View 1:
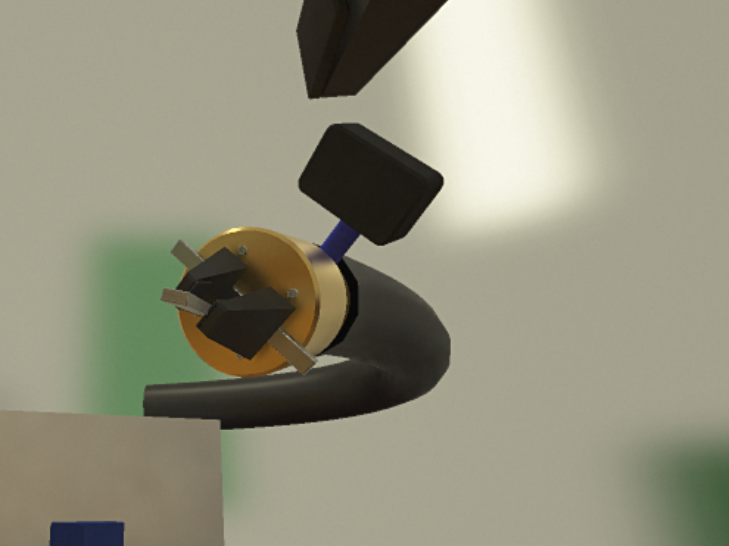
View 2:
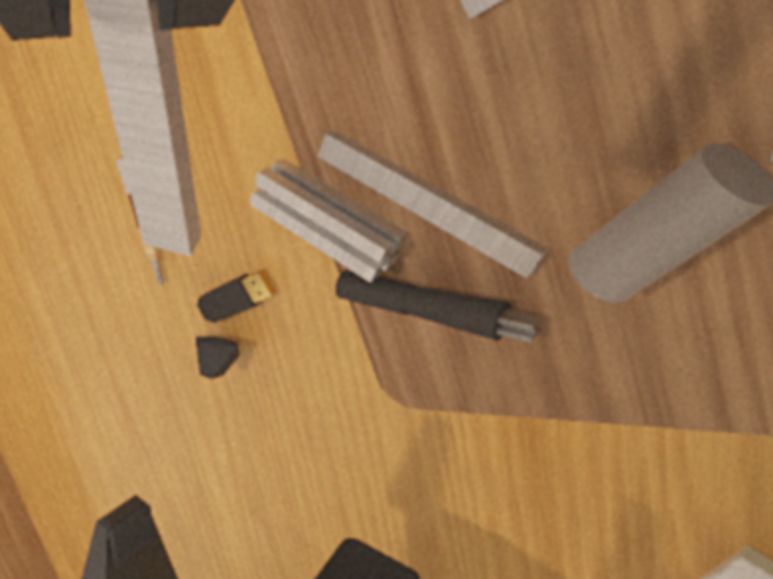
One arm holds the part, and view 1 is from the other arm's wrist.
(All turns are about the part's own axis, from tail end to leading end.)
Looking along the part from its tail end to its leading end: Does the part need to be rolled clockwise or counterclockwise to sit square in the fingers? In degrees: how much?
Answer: Counterclockwise, 30 deg

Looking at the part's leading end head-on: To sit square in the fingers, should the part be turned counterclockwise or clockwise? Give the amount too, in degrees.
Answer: Clockwise, 30 deg
